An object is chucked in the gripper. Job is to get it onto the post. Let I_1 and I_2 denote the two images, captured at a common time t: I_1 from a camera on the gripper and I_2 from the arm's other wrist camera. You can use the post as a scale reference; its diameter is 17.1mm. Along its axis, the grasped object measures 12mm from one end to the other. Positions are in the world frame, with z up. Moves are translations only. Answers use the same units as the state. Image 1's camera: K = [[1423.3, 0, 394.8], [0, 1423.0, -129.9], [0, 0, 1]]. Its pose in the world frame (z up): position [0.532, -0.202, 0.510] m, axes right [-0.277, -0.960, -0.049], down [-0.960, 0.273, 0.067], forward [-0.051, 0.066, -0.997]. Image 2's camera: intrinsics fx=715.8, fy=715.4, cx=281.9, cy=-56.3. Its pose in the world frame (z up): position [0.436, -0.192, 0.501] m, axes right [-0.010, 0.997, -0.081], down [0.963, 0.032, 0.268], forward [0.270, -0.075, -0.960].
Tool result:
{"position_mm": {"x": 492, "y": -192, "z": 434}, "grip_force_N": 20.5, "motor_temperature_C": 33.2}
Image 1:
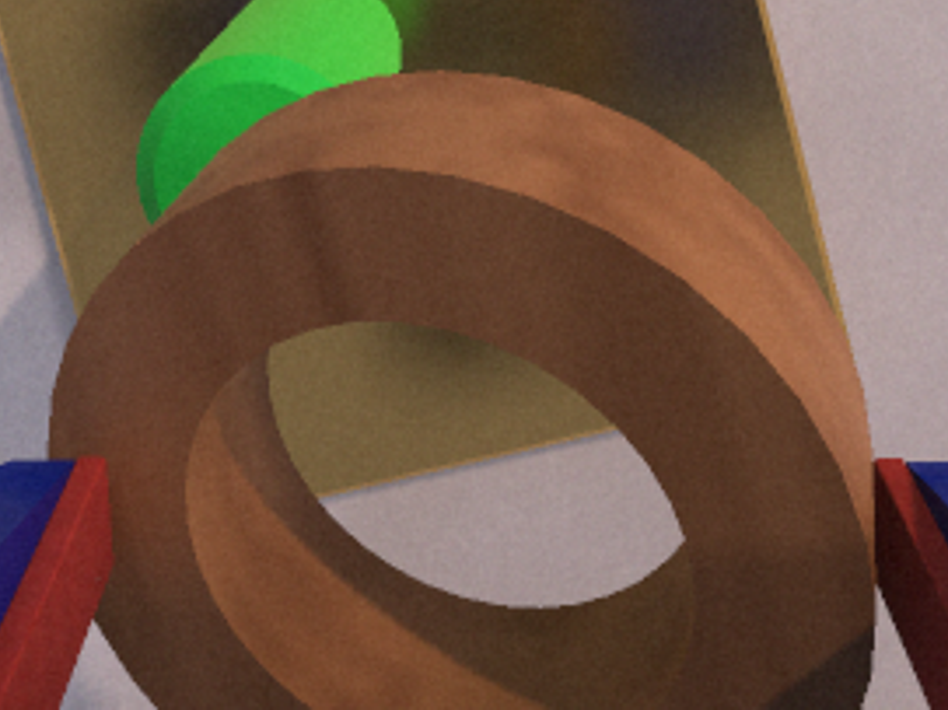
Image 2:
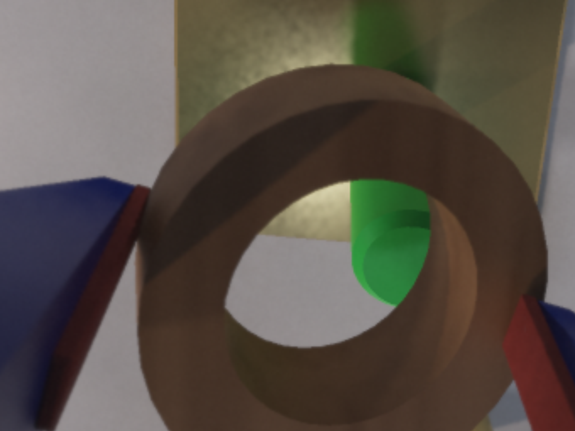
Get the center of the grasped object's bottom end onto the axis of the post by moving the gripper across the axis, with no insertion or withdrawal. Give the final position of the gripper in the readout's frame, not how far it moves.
{"x": 506, "y": -179, "z": 434}
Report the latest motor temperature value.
33.2 C
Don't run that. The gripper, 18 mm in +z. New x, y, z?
{"x": 492, "y": -192, "z": 452}
